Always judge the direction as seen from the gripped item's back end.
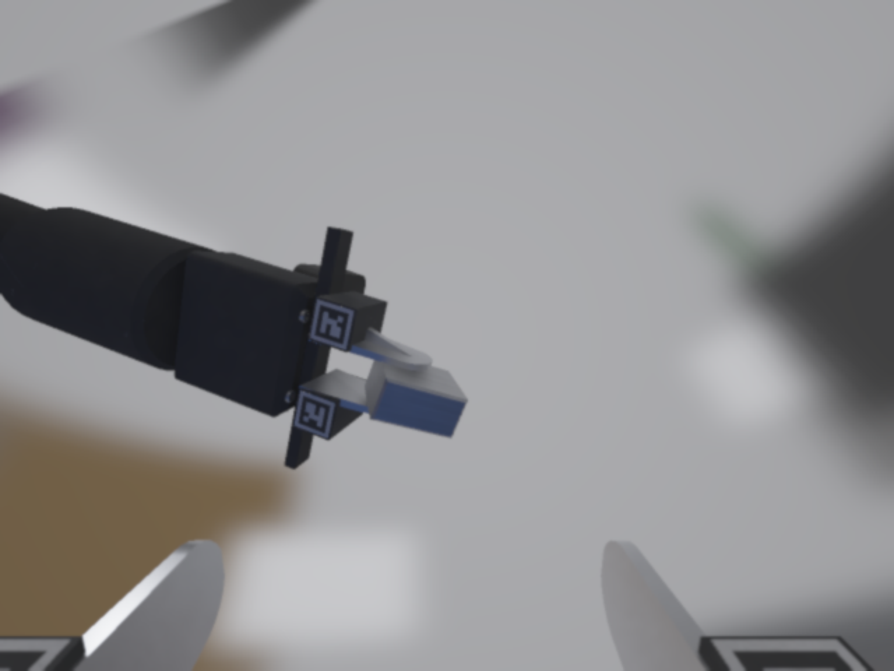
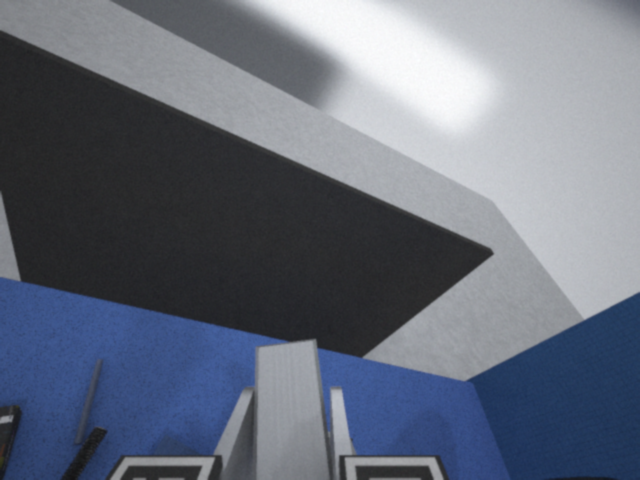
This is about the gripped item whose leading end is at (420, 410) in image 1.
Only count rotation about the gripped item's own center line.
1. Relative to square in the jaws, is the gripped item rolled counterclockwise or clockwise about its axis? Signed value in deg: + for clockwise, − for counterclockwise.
-7.5
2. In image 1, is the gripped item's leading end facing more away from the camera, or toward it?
toward
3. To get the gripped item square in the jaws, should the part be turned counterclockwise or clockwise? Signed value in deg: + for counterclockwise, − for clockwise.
-7.5
